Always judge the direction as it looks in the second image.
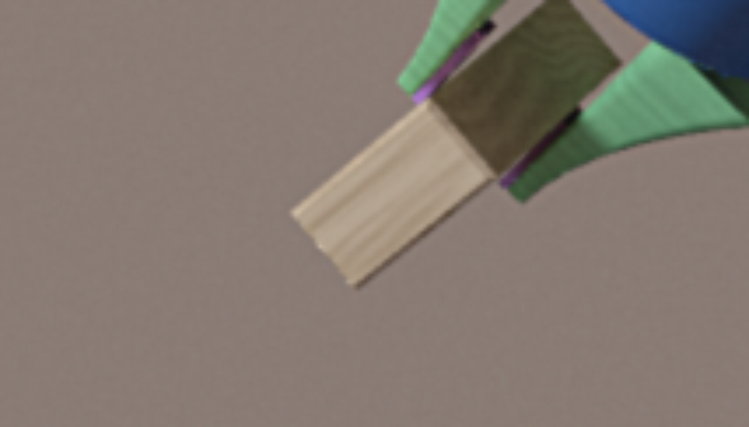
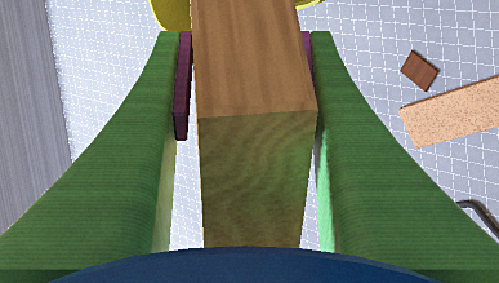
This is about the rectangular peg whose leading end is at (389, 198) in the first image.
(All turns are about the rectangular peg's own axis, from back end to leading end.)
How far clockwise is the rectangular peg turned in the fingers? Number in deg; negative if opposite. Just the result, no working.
-6
